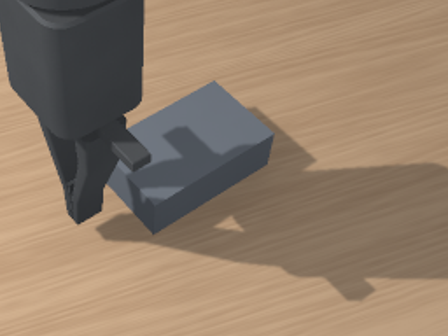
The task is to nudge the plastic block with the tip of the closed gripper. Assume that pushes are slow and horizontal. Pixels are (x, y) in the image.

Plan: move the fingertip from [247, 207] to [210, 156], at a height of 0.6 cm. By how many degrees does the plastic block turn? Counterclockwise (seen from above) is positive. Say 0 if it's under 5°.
20
